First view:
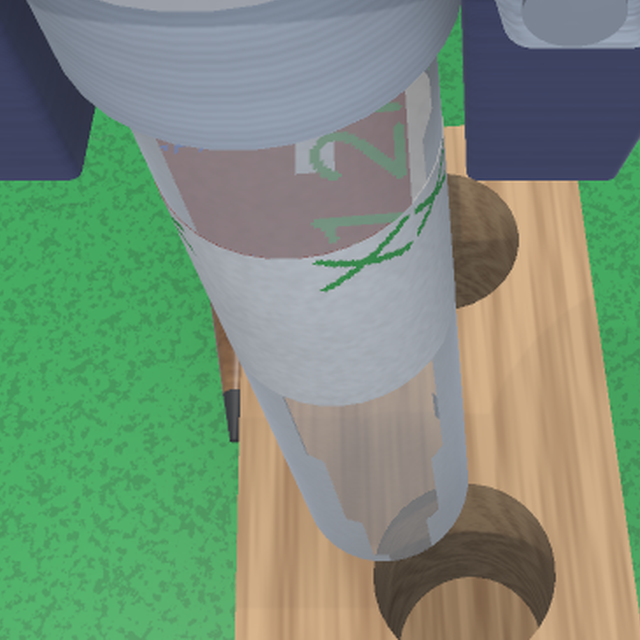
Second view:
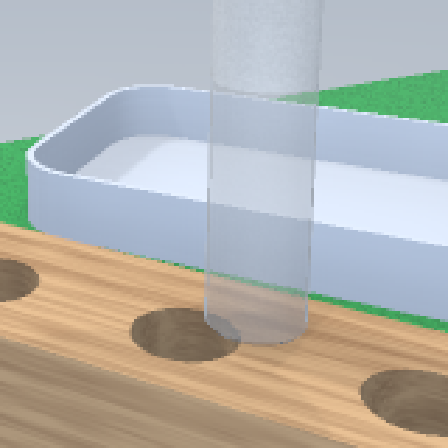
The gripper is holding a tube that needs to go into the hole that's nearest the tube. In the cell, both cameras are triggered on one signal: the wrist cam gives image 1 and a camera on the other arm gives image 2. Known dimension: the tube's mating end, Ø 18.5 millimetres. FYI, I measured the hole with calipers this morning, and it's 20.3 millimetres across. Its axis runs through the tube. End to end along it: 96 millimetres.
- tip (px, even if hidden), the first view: (387, 482)
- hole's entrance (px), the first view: (464, 572)
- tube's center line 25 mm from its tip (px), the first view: (366, 401)
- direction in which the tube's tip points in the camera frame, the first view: [0.01, 0.50, 0.87]
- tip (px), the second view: (255, 323)
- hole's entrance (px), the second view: (184, 333)
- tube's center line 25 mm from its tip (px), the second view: (259, 198)
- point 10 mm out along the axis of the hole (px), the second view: (185, 284)
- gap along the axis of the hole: 0.14 cm
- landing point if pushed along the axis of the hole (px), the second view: (254, 330)
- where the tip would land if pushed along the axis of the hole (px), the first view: (388, 486)

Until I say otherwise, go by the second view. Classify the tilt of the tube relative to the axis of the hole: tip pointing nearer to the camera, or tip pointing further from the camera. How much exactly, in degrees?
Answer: 0°

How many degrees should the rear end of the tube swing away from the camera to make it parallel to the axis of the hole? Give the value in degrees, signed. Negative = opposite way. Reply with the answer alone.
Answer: 0

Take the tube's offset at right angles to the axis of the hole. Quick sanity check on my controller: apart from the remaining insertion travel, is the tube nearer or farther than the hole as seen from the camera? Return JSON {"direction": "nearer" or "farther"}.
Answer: {"direction": "farther"}

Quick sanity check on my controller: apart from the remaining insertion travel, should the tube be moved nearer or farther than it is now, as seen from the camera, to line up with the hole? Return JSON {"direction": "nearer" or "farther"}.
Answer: {"direction": "nearer"}

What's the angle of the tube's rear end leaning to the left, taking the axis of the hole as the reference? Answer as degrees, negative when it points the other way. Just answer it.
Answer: 0

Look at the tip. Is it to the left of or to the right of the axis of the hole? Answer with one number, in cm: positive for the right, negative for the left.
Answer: 1.27

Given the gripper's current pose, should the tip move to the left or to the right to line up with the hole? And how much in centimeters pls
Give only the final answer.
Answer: 1.27 cm left

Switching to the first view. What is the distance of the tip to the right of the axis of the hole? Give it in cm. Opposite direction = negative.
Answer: -0.68

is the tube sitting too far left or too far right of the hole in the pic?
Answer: too far left
